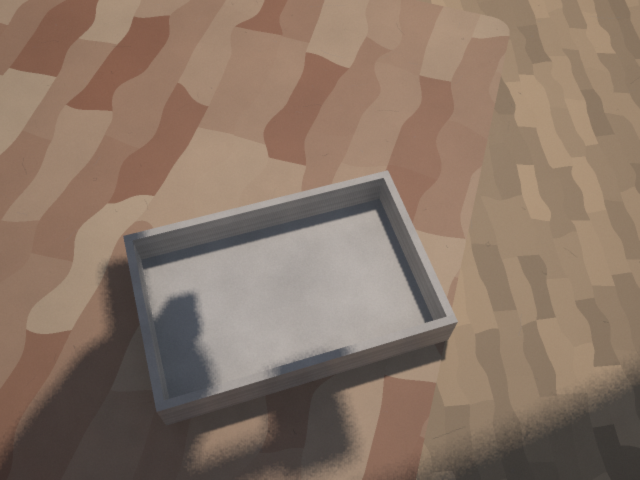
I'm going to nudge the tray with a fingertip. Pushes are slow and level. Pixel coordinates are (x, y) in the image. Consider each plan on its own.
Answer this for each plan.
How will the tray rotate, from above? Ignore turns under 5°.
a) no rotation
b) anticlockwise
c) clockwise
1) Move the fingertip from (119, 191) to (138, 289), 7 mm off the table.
b
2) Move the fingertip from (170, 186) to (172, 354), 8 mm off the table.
b
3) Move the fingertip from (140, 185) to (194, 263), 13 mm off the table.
b
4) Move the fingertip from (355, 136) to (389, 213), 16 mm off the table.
c
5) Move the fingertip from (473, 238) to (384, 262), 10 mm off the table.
a
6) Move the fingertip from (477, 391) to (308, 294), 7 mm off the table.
b
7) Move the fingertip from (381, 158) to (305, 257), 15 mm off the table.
c
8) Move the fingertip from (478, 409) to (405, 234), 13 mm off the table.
b
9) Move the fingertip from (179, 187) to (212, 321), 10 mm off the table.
b
